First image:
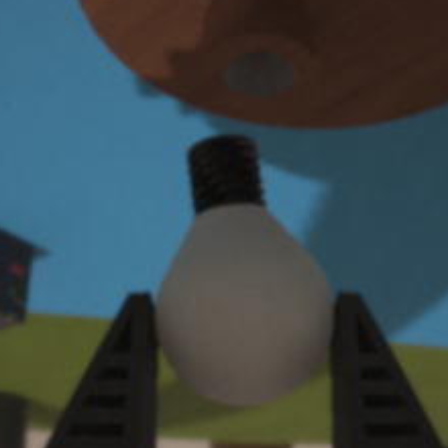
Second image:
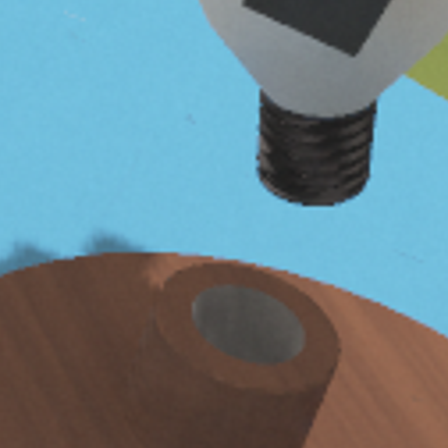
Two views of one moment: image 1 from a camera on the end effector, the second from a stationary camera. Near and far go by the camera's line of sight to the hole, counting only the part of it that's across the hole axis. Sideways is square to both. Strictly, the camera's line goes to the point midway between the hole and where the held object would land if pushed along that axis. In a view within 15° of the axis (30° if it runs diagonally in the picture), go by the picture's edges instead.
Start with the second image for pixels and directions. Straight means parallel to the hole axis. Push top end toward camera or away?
away
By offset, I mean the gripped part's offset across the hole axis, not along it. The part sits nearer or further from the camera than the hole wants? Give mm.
Further, 7.7 mm.
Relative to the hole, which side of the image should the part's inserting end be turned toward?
Left
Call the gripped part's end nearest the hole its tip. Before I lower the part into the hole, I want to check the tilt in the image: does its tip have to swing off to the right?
No
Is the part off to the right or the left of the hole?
It's off to the right.
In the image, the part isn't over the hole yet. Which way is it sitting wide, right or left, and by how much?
Right, 0.9 mm
